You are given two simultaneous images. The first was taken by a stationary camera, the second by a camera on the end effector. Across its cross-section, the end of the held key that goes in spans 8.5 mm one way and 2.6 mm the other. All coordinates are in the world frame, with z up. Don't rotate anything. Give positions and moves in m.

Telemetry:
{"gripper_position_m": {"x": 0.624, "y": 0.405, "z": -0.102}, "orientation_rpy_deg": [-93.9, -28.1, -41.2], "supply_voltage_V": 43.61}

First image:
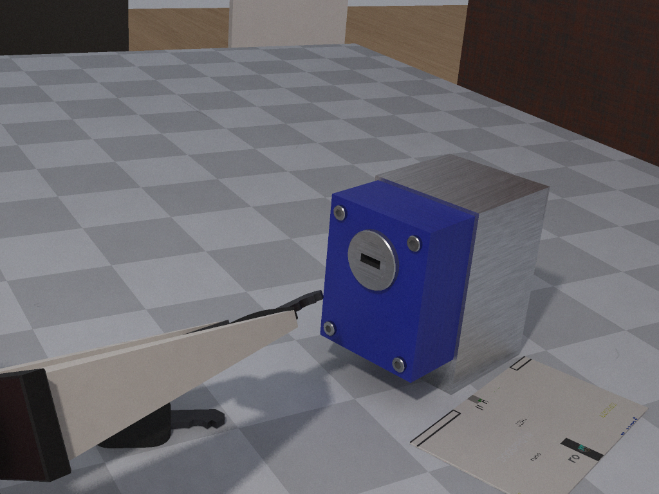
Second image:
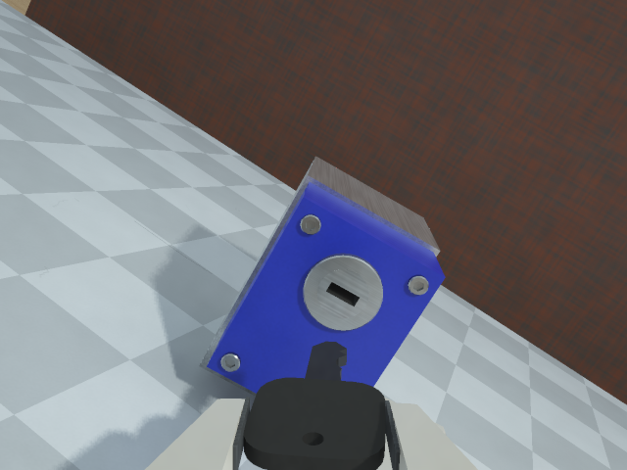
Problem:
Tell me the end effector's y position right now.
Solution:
0.405 m
